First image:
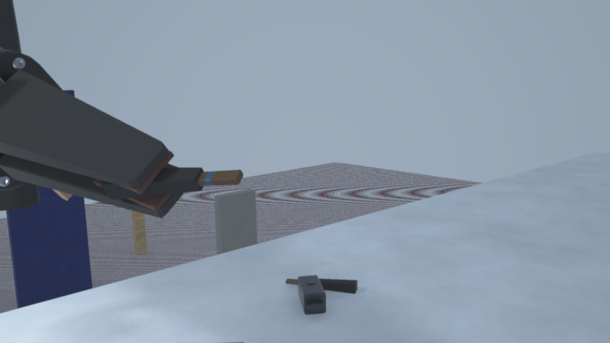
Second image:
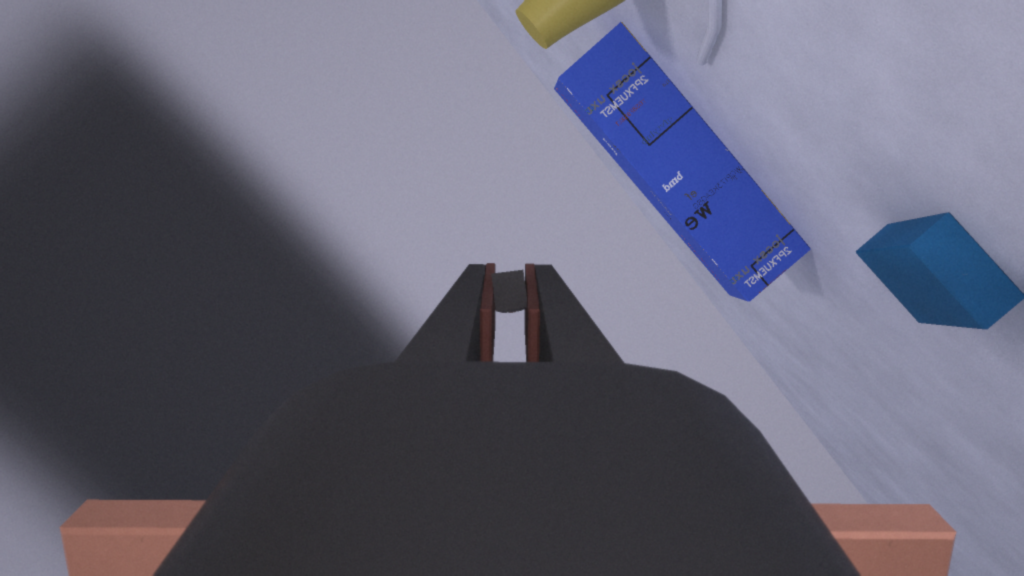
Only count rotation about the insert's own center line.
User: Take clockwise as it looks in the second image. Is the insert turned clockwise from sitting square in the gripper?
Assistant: no
